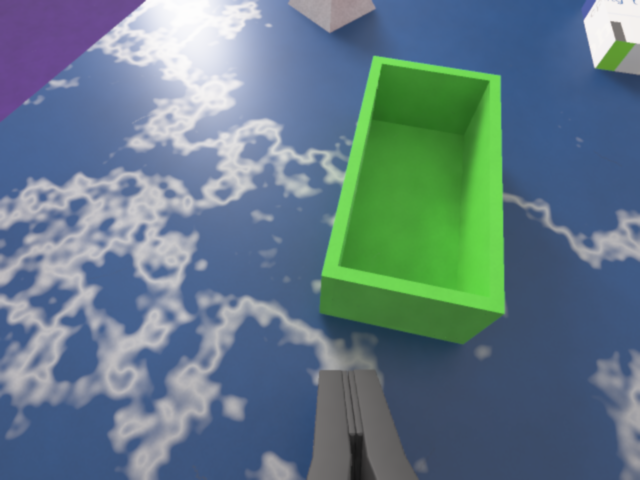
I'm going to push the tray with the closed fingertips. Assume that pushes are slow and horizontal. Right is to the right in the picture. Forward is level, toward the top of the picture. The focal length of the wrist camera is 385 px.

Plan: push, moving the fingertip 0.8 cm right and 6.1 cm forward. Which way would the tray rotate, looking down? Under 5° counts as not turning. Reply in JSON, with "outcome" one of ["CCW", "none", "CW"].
{"outcome": "CW"}

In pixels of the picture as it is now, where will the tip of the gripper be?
[363, 221]

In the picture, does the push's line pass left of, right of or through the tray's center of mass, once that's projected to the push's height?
Left of it
